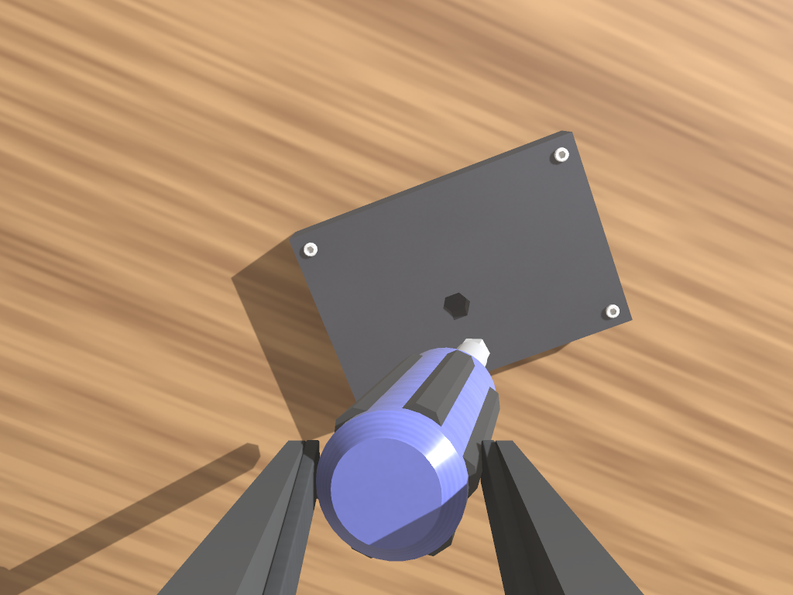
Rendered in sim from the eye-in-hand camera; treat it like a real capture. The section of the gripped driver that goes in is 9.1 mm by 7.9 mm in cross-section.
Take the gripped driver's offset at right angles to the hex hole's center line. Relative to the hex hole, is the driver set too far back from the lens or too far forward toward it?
Too far back from the lens, 4.4 mm.
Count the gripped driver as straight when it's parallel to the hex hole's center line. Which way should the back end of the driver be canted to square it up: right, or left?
It should be canted right.
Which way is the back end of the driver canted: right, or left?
It's canted left.
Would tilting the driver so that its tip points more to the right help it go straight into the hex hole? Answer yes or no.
no
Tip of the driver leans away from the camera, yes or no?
Yes
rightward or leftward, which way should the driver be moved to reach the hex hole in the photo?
leftward
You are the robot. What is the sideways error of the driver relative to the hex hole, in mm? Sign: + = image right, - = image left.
+1.2 mm
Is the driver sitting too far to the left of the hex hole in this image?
No
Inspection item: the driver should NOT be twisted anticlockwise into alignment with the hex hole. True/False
False
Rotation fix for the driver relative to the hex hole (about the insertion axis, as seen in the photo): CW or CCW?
CCW
